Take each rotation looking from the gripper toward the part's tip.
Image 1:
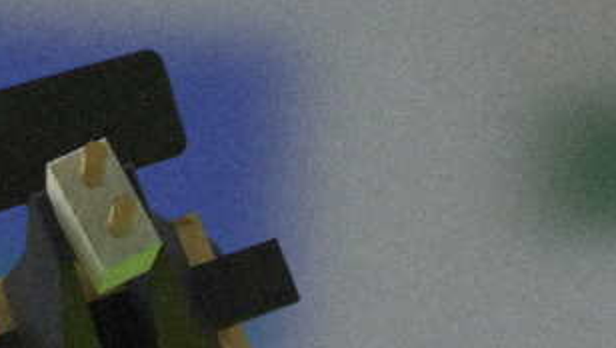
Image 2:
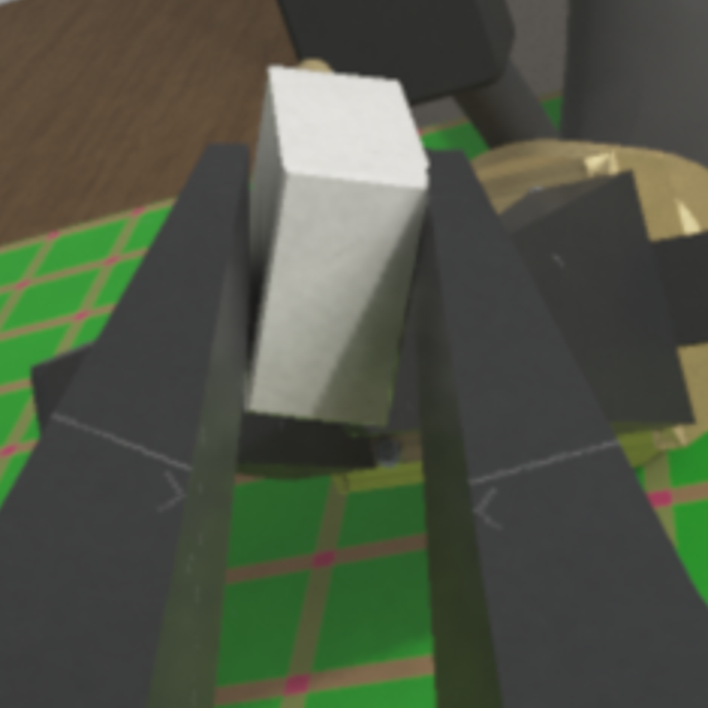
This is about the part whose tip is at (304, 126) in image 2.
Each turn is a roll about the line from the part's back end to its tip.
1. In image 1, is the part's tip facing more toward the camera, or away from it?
Toward

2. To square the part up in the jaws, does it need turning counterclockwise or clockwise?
Counterclockwise

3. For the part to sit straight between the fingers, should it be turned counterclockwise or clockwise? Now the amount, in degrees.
Counterclockwise, 8 degrees
